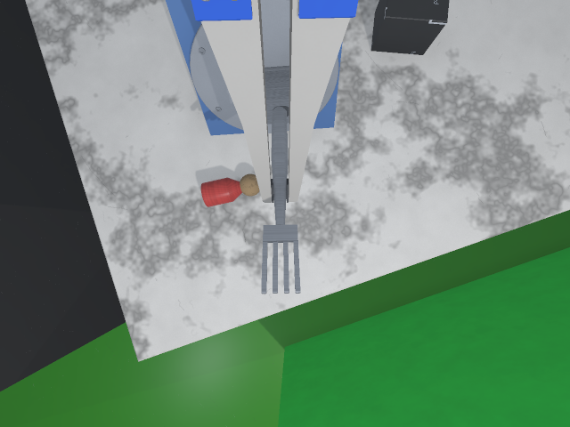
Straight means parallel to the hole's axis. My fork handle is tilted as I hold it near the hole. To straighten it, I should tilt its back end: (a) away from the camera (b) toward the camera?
a
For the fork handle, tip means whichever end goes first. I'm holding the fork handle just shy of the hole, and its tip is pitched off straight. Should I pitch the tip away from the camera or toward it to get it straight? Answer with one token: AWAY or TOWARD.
TOWARD
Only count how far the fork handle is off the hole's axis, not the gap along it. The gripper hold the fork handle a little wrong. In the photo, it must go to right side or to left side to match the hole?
Right side
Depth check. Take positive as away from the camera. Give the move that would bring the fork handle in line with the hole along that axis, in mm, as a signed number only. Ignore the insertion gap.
+2.5
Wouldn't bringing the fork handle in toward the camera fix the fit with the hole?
No
